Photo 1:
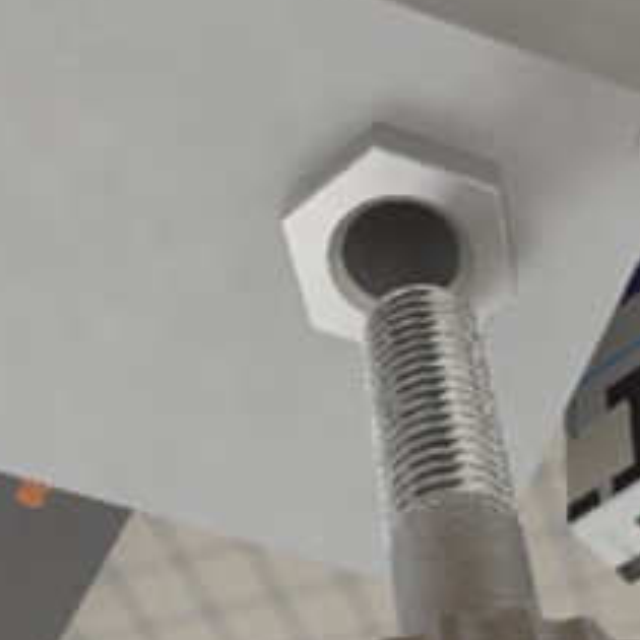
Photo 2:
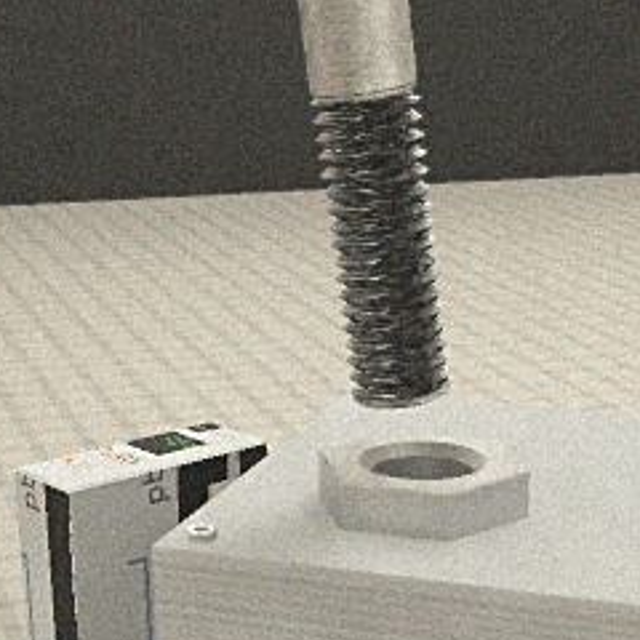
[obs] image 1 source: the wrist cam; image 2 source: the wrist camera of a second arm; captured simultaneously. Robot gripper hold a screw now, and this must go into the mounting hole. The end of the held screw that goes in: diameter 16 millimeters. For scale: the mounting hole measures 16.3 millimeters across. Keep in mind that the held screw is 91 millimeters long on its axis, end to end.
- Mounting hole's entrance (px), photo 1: (400,261)
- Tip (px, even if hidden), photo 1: (420,332)
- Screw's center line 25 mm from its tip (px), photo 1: (439,441)
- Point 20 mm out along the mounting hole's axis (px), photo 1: (392,343)
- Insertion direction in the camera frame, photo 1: [0.00, -0.66, 0.75]
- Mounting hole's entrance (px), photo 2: (422,459)
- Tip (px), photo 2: (402,394)
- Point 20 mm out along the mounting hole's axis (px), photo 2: (425,332)
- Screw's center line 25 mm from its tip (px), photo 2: (382,234)
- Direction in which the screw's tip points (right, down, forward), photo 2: [0.13, 0.90, 0.42]
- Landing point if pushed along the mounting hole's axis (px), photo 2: (401,449)
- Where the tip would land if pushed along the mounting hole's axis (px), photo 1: (423,297)

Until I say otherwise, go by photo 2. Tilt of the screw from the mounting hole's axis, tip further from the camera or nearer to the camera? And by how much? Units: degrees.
1.5 degrees further

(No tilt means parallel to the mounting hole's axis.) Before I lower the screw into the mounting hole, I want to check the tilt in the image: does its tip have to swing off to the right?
No

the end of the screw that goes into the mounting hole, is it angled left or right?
right

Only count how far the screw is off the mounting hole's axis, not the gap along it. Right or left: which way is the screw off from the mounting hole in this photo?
It's off to the left.

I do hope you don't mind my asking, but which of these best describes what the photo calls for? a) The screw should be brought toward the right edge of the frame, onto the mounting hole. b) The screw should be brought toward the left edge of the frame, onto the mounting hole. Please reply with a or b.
a

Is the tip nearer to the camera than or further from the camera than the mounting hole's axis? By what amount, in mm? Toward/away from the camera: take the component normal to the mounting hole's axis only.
5.4 mm further

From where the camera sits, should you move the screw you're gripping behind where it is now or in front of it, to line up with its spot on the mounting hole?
In front

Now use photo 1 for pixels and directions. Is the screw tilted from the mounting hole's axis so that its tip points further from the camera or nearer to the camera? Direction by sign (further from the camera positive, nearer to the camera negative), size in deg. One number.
1.8

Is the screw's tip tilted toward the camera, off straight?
No.
